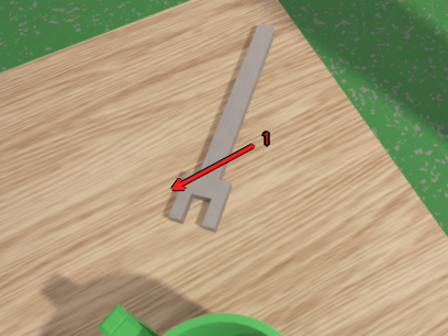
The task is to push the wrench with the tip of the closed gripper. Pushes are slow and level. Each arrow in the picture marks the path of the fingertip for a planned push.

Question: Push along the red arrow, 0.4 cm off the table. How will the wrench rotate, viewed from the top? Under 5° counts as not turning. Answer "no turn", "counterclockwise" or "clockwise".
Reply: clockwise

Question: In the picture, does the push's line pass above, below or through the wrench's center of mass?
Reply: Below it

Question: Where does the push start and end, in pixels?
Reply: From [252, 146] to [173, 188]
